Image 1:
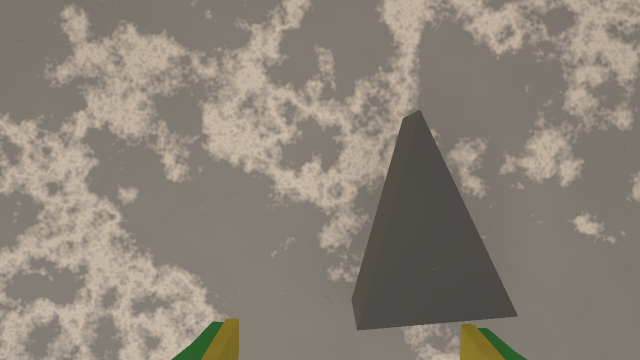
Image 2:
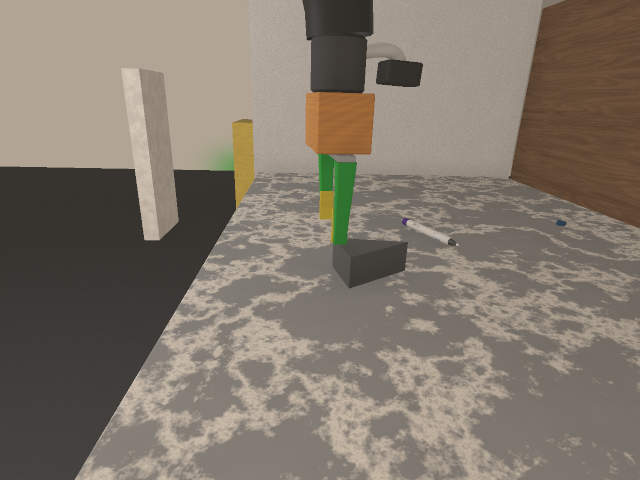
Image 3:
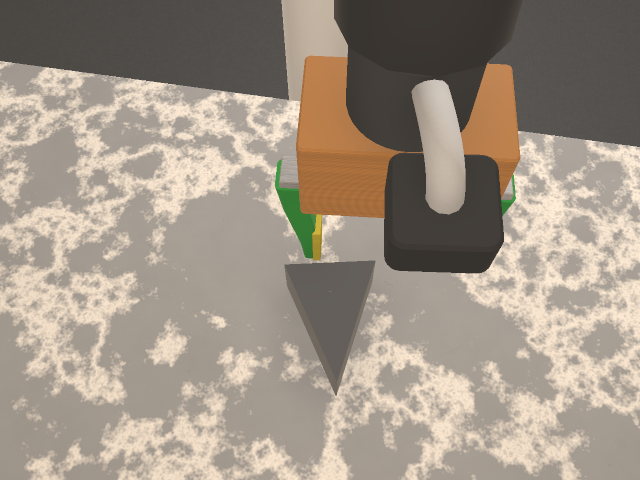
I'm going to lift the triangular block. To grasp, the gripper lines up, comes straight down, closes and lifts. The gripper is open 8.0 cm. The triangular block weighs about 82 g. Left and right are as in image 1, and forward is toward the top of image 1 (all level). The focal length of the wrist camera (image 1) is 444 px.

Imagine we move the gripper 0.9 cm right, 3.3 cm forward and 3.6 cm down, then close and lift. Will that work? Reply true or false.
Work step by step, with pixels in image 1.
Open fingertips: (273, 233) and (456, 237)
Their height above the table: 1.0 cm
Way in: a finger hits the triangular block at (479, 234).
Answer: false

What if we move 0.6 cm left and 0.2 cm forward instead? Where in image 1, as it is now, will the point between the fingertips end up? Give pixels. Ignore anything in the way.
(331, 337)
